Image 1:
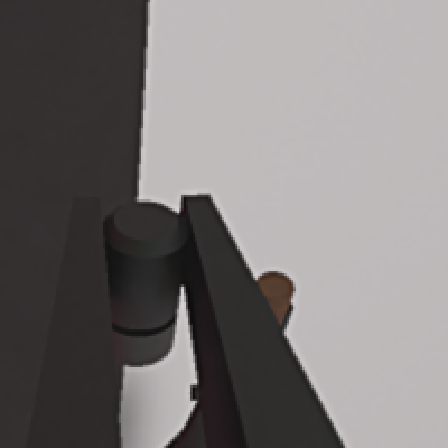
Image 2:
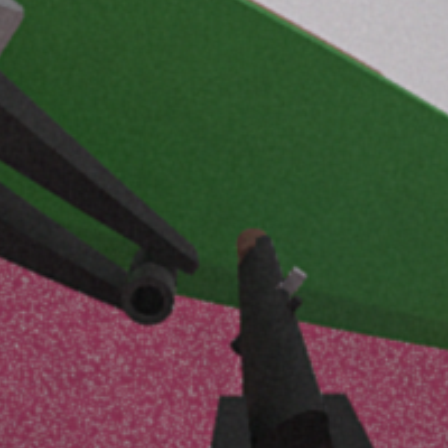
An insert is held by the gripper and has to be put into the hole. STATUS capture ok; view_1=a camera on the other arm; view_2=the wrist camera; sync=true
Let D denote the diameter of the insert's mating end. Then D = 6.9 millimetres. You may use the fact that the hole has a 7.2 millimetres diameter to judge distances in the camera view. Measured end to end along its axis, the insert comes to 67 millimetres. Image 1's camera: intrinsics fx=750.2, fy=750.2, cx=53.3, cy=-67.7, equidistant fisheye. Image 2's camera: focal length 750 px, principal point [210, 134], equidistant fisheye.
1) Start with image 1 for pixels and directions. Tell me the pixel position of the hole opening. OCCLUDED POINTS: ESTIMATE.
[135, 338]

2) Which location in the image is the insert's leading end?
[276, 284]

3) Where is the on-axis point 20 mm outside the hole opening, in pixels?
[127, 413]

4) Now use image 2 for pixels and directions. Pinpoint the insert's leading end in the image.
[252, 242]

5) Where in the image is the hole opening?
[147, 301]

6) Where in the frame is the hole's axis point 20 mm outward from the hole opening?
[139, 341]

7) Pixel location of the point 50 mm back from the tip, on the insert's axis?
[275, 377]

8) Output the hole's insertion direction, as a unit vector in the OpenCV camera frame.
[0.00, -0.18, 0.98]

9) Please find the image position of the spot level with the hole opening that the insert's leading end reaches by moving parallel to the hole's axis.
[252, 241]

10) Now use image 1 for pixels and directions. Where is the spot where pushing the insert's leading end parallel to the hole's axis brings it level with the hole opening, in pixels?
[276, 283]

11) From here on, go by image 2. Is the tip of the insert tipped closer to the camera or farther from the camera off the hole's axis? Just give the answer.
closer

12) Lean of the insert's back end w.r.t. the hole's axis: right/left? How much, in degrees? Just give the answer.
right, 1.3 degrees

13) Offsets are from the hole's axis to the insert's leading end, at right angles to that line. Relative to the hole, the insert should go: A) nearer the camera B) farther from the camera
B

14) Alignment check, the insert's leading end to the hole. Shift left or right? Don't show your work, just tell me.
left

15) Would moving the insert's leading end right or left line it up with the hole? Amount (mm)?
left, 22.1 mm
